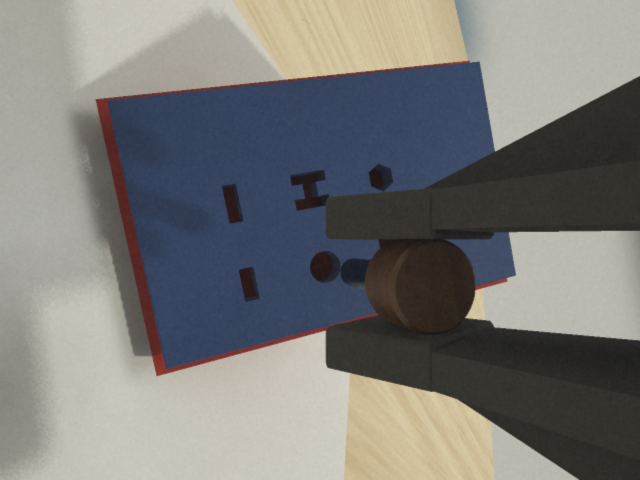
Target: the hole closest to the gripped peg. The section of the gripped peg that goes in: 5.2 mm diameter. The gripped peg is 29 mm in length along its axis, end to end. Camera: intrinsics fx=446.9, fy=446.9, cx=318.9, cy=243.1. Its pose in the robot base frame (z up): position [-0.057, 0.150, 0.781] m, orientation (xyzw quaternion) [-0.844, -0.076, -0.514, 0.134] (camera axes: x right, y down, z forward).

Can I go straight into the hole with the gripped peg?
Yes. It's lined up and straight, so slide it straight in.
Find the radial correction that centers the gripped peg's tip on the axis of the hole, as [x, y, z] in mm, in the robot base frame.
[0.0, 0.0, 0.0]
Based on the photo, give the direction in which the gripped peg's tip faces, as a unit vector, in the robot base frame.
[0.68, 0.30, -0.67]
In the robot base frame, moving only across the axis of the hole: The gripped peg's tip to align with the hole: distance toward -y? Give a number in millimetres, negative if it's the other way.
0.0
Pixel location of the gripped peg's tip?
(353, 272)
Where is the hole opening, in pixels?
(325, 266)
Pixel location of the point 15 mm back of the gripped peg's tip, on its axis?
(388, 278)
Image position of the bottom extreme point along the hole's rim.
(322, 282)
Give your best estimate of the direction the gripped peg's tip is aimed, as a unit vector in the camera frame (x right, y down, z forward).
[-0.28, 0.00, 0.96]
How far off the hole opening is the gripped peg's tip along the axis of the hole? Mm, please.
18.0 mm
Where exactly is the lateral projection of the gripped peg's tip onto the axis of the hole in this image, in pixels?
(353, 271)
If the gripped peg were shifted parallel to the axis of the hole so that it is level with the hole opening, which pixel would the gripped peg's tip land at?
(325, 267)
